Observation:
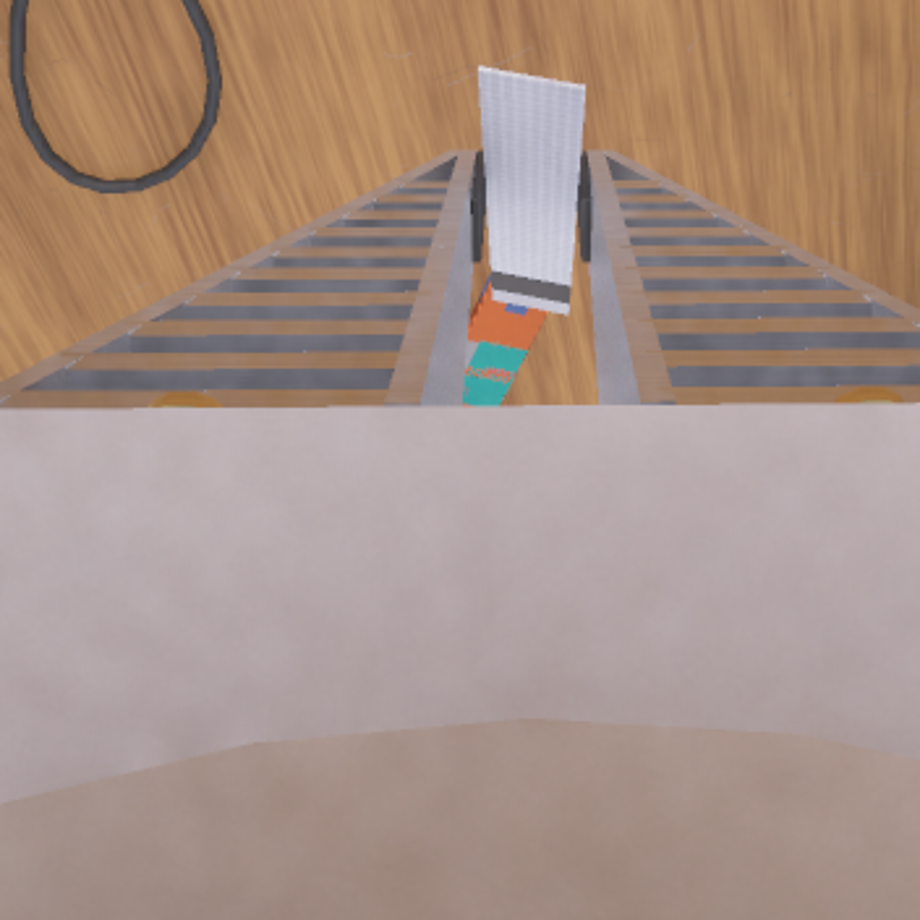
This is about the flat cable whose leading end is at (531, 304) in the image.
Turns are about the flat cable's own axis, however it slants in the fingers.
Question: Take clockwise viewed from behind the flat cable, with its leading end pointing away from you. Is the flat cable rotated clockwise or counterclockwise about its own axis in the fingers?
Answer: Clockwise
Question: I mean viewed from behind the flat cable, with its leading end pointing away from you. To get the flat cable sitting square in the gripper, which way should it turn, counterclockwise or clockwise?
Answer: Counterclockwise
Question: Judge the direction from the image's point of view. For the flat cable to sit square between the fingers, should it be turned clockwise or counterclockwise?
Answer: Counterclockwise
